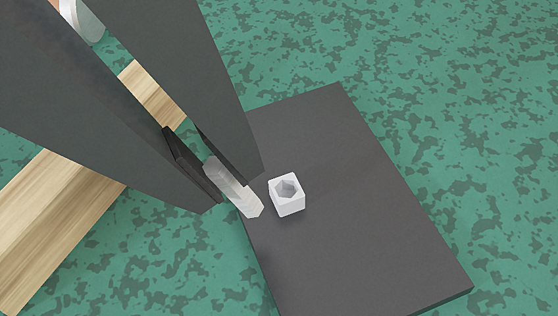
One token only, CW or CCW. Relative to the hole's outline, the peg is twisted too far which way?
CCW
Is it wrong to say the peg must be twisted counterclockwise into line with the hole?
Yes
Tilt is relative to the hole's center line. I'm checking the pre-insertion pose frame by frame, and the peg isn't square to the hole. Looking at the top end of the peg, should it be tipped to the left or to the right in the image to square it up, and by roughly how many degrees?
To the right, about 19.7°
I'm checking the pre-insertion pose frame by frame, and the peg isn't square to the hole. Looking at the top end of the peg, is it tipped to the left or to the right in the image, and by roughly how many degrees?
To the left, about 19.7°
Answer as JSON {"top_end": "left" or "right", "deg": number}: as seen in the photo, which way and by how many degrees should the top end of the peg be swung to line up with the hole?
{"top_end": "right", "deg": 19.7}
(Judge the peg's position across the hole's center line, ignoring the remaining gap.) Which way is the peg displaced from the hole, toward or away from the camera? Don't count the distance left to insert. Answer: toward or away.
toward
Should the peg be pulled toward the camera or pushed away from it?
pushed
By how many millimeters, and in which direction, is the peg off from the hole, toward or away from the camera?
14.9 mm toward the camera
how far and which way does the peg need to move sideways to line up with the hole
13.6 mm right
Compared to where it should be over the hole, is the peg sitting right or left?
left
